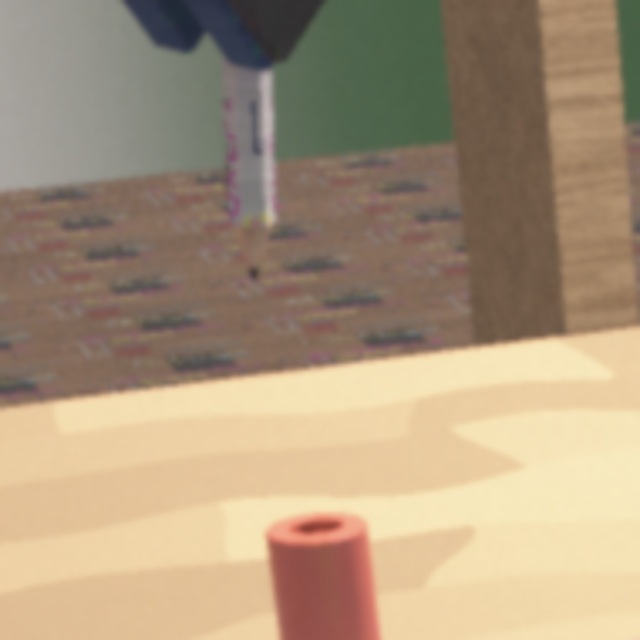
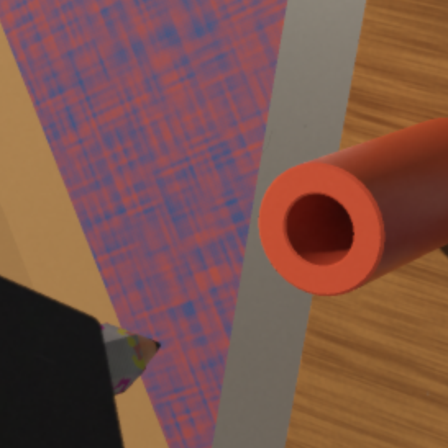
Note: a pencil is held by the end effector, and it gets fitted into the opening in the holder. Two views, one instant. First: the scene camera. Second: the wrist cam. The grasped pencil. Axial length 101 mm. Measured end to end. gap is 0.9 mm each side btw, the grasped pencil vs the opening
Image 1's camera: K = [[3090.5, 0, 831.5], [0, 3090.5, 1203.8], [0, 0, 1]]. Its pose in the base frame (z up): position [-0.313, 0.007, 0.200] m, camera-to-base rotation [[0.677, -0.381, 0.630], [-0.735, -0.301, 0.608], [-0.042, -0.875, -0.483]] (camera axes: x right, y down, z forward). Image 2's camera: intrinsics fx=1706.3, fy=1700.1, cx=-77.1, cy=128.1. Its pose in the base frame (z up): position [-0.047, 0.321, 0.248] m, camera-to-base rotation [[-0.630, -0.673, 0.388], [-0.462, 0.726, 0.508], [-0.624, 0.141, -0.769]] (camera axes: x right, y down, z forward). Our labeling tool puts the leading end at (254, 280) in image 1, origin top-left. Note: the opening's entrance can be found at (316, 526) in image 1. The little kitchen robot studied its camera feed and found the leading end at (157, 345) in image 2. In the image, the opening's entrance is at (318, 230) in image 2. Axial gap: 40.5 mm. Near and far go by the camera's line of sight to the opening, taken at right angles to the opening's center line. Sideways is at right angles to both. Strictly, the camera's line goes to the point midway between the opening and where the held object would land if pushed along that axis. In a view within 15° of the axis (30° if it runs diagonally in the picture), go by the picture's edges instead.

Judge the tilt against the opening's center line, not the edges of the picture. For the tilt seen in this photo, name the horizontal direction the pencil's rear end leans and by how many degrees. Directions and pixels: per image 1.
Right, 5.4°
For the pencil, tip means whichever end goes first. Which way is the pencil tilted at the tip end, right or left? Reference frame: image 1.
Left
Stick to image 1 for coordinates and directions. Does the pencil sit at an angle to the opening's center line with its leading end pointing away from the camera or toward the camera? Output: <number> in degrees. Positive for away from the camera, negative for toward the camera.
4.3
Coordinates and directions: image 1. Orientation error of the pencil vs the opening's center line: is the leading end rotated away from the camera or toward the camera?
Away
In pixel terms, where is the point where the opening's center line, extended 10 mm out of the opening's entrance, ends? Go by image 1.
(308, 466)
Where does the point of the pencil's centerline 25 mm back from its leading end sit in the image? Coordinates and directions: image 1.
(248, 119)
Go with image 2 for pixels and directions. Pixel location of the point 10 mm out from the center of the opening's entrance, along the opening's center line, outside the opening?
(282, 245)
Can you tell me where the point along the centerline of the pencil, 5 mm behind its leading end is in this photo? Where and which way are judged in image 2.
(135, 351)
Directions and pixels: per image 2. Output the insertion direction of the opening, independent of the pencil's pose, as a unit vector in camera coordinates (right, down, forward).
[0.62, -0.14, 0.77]
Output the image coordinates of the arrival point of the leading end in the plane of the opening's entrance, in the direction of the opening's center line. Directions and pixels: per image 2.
(323, 268)
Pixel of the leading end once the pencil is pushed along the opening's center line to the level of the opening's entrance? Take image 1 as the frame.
(286, 528)
